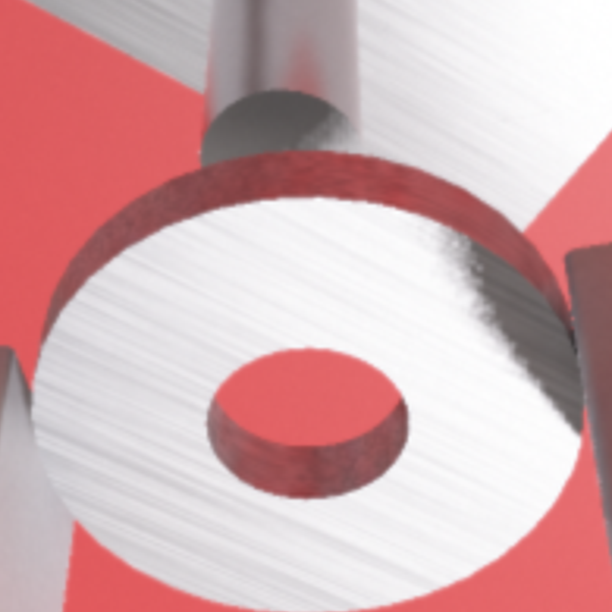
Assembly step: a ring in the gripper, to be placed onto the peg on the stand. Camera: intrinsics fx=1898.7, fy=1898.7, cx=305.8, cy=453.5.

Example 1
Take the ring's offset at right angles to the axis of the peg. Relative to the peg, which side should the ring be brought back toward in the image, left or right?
Left
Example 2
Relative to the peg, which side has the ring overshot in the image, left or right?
Right
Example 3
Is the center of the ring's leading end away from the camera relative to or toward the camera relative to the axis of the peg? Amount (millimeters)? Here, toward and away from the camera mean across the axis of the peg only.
0 mm
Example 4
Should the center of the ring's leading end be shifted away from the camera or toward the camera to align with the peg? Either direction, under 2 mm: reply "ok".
ok
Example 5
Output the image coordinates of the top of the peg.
(281, 160)
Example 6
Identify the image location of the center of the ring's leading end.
(308, 373)
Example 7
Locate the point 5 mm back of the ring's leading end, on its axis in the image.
(308, 418)
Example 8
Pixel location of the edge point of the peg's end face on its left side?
(199, 159)
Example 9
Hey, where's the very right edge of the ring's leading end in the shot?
(574, 375)
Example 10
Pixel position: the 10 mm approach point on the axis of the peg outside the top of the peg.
(280, 229)
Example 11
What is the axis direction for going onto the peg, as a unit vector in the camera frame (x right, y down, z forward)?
[0.00, -0.68, 0.74]
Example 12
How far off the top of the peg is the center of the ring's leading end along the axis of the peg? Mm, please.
29 mm
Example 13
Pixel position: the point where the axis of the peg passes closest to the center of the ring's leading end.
(277, 377)
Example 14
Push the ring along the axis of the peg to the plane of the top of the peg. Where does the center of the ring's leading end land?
(307, 156)
